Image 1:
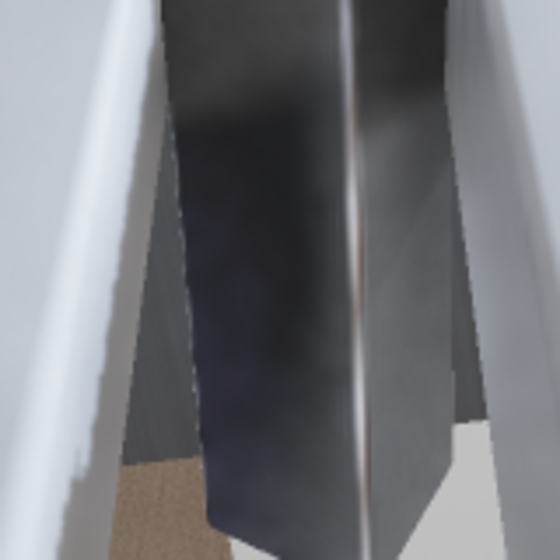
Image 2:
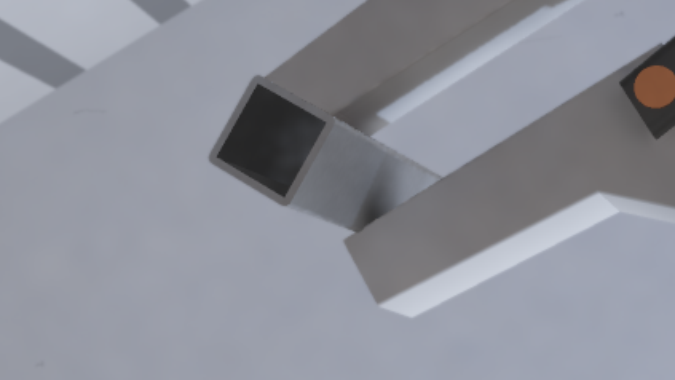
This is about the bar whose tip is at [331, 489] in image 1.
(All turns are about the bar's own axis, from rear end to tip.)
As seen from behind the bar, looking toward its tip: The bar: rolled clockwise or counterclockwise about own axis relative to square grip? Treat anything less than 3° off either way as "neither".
Clockwise

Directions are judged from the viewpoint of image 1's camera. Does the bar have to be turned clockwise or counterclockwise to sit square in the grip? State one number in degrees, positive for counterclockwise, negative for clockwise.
29

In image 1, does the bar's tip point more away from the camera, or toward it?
Away

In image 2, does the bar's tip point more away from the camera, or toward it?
Toward

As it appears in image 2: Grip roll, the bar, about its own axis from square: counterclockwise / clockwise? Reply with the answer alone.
Counterclockwise
